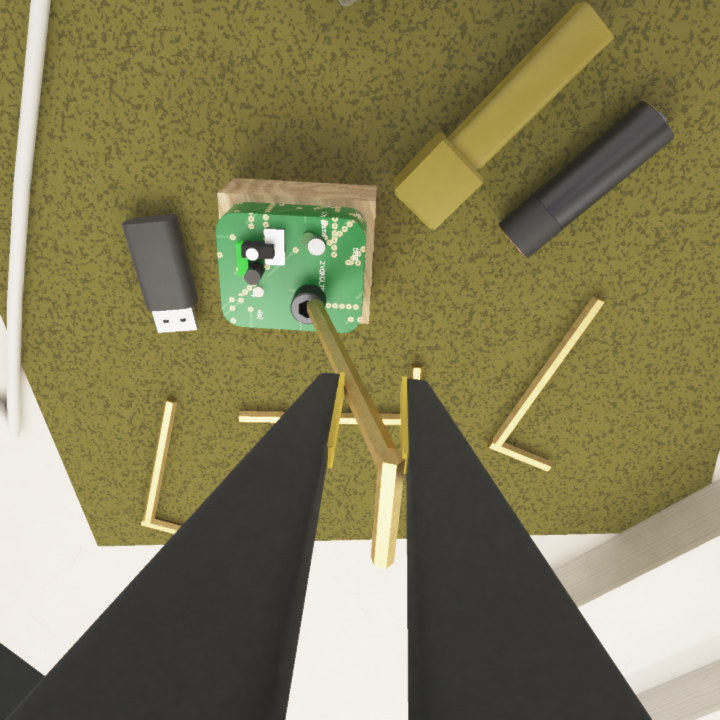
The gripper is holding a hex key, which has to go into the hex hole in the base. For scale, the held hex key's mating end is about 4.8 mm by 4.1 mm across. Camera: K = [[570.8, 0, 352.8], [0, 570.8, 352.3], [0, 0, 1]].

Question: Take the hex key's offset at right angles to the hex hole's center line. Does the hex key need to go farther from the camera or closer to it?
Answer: Farther from the camera, by 2.0 mm.
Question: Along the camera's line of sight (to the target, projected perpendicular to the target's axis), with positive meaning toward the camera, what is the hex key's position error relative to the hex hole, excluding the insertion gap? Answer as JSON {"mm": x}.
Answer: {"mm": 2.0}
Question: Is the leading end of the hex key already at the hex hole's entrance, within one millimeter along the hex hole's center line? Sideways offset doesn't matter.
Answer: yes
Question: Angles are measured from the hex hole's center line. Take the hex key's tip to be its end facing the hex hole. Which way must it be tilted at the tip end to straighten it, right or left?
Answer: right
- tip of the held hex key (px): [314, 305]
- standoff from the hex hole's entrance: 0.7 mm
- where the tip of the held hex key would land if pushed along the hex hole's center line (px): [314, 304]
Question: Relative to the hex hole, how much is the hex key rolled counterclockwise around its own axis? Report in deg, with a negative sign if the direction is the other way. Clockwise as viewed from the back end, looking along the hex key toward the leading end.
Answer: 0
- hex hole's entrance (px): [307, 309]
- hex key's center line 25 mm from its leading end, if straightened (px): [301, 348]
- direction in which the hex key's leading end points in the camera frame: [-0.26, -0.49, 0.83]
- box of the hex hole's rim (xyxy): [298, 300, 315, 318]
